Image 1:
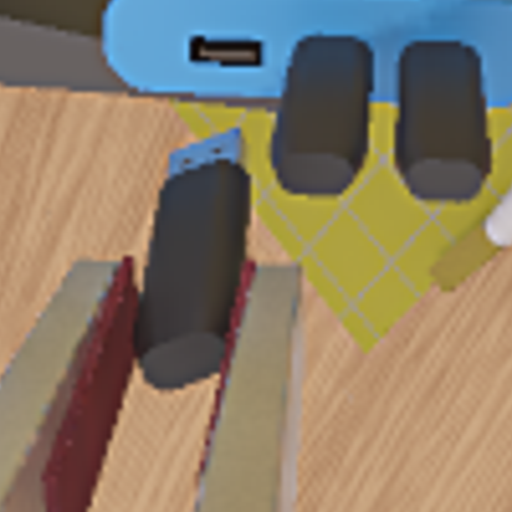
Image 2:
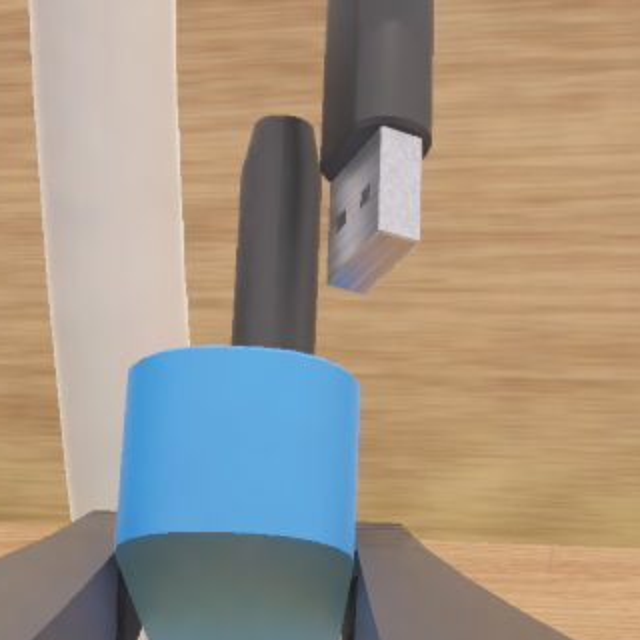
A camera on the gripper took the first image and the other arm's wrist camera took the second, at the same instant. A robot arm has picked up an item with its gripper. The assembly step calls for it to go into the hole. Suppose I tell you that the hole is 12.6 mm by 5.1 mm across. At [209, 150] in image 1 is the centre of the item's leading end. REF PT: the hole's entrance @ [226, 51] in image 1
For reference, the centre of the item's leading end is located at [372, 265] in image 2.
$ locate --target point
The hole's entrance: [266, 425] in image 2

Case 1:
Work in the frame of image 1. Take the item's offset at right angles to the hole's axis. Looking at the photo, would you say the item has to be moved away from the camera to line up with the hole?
No
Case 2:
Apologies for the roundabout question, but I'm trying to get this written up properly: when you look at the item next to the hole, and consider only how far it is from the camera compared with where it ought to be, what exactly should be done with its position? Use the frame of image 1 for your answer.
Move it closer to the camera
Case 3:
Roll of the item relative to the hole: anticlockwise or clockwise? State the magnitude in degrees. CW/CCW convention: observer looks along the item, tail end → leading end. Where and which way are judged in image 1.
anticlockwise, 23.3 deg
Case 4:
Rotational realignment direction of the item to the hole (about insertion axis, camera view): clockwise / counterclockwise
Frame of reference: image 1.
clockwise
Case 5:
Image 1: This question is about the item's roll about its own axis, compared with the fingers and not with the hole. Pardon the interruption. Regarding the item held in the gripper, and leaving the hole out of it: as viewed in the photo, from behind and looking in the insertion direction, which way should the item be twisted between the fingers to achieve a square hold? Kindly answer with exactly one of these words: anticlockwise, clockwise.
clockwise
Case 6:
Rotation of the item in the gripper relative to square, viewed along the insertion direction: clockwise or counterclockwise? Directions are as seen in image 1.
Counterclockwise
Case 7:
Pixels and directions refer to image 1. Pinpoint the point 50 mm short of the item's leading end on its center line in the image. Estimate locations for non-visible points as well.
[185, 352]
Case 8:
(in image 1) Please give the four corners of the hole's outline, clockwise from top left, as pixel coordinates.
[189, 36], [263, 40], [262, 67], [189, 63]
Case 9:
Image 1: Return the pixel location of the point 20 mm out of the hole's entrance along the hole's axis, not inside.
[207, 104]
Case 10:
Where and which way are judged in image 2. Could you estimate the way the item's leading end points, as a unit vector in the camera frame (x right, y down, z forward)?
[-0.01, 0.93, -0.37]
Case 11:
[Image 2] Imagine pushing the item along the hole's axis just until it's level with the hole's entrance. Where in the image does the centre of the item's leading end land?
[366, 430]
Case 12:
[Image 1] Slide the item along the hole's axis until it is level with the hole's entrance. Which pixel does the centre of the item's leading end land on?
[225, 102]
